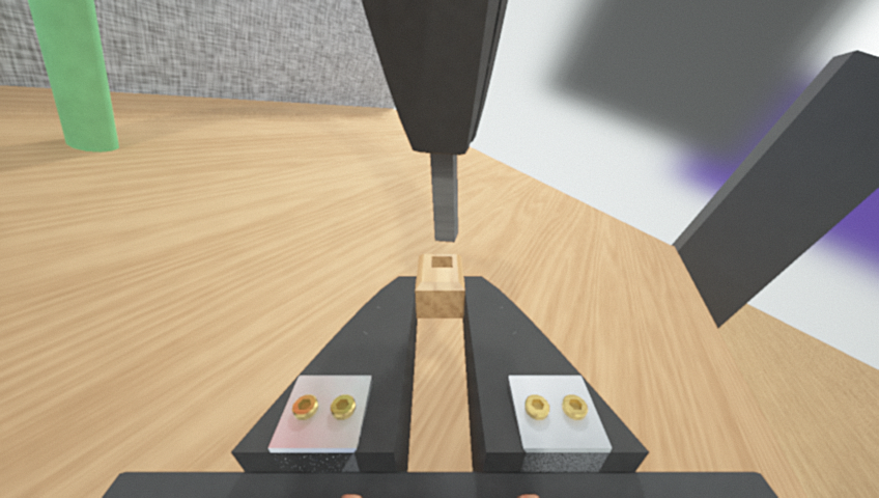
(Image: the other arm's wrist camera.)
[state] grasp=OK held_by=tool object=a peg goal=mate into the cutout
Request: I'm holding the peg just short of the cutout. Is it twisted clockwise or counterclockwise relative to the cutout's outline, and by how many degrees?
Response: Clockwise, 13.1 degrees.
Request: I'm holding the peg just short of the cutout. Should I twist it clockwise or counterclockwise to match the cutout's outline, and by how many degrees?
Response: Counterclockwise, 13.1 degrees.
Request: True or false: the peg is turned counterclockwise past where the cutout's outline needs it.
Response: False
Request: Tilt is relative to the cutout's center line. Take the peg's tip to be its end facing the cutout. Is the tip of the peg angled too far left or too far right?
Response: Too far right
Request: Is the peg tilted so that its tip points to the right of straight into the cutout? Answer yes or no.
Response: yes
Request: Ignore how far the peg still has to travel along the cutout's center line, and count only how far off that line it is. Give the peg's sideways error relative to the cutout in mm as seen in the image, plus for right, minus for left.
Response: +1.8 mm
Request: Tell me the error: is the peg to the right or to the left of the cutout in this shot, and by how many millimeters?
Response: To the right, 1.8 millimeters
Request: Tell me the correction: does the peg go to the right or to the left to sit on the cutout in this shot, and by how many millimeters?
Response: To the left, 1.8 millimeters
